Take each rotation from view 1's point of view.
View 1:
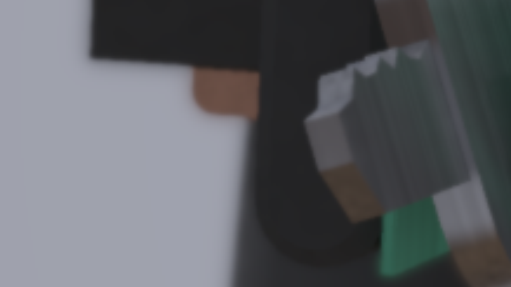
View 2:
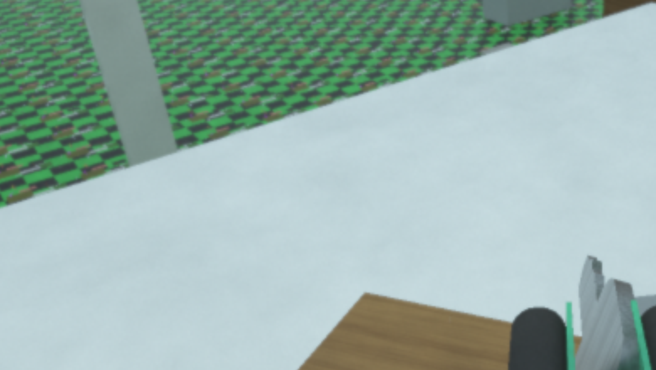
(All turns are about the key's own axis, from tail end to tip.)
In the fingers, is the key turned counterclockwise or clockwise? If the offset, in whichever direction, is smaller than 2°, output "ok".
counterclockwise
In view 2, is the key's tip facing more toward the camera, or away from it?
away
